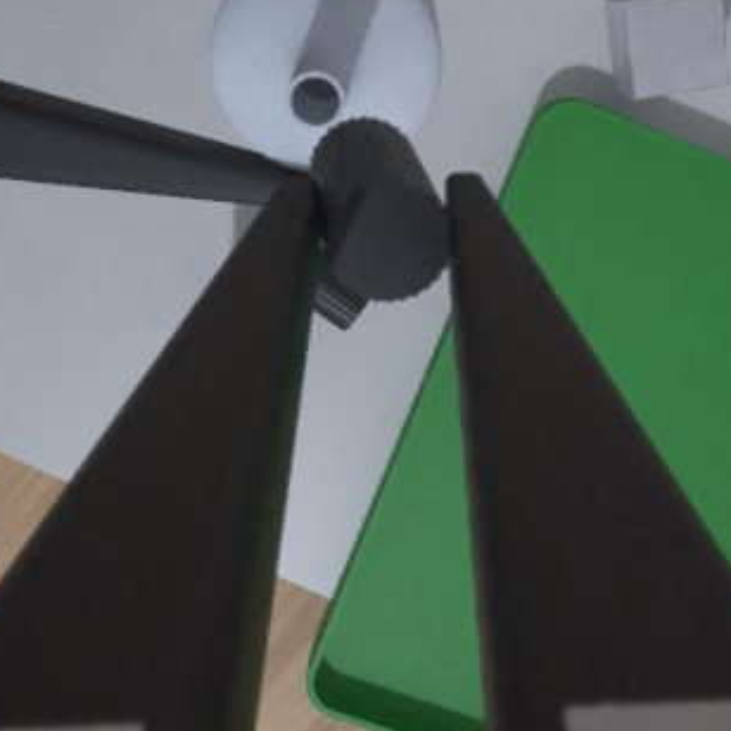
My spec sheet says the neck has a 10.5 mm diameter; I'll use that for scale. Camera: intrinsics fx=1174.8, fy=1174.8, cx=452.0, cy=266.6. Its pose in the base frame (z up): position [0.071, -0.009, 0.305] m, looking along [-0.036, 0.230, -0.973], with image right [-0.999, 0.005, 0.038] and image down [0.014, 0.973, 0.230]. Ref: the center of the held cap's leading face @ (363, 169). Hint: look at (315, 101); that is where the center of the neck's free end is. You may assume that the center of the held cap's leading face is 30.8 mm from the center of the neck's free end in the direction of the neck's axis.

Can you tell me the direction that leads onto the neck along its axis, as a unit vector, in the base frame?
[0.00, -0.16, -0.99]
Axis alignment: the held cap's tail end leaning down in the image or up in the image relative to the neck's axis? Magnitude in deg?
0°
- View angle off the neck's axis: 15°
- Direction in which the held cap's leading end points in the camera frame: [-0.18, -0.37, 0.91]
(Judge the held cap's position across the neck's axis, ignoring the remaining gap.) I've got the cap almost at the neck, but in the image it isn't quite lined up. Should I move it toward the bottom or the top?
top
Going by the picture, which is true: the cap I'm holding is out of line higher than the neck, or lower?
lower
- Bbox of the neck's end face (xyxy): [284, 71, 345, 130]
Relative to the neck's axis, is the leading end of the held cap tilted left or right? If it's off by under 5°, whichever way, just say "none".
Left
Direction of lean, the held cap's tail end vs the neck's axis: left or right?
Right
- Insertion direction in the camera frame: [-0.04, -0.38, 0.92]
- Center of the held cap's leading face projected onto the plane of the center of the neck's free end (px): (369, 115)
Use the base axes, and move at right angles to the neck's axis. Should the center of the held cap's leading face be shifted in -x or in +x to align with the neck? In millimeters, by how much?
9.2 mm +x
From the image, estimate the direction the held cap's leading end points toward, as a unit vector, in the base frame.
[0.14, -0.16, -0.98]
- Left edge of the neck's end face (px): (284, 101)
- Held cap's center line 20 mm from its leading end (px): (379, 213)
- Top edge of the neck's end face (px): (314, 71)
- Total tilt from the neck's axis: 8°
